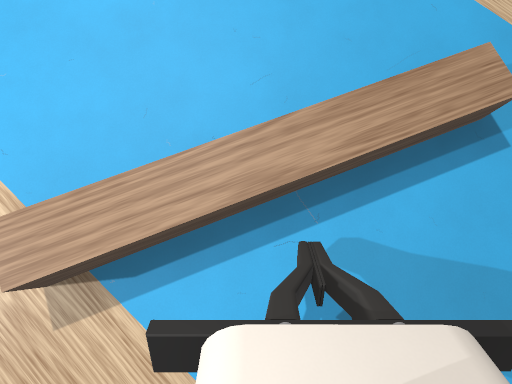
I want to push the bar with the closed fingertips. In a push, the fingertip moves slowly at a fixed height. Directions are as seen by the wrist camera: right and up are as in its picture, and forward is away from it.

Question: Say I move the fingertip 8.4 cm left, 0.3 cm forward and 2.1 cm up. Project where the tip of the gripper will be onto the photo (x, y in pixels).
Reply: (132, 205)

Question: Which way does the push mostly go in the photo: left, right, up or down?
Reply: left

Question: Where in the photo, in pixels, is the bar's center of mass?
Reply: (272, 162)

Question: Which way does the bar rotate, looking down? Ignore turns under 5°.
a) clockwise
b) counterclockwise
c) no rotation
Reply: a

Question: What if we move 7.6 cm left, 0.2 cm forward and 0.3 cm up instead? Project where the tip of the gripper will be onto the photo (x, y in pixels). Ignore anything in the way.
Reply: (149, 243)

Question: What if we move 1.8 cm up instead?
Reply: (308, 214)
